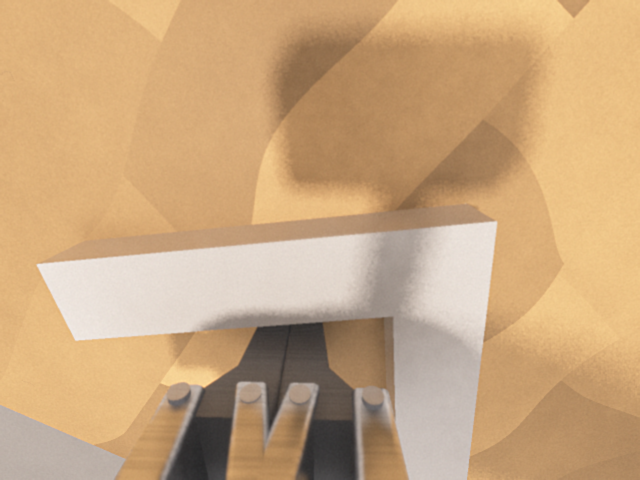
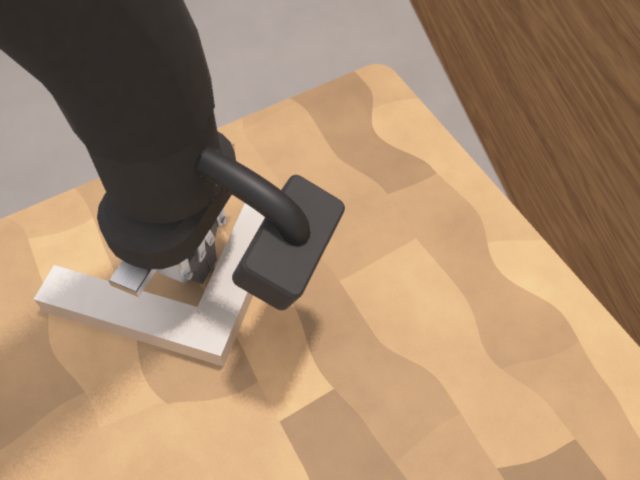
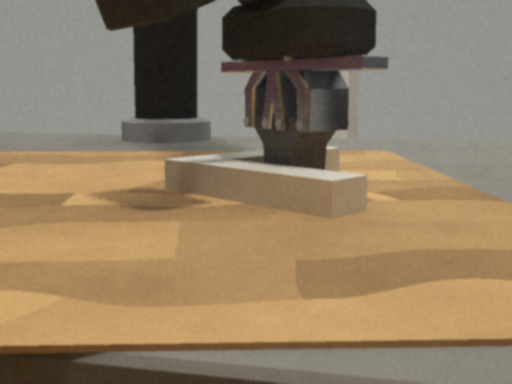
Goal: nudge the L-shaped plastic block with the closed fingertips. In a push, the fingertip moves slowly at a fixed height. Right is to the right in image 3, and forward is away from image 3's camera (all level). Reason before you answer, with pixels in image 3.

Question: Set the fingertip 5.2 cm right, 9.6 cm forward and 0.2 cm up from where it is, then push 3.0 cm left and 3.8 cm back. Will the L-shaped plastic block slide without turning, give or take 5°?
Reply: Center of mass: [264, 173]
Path: [367, 157] to [327, 164]
The line of the push goes through the center of mass.
That leaves almost no lever to turn it.
Answer: Yes.
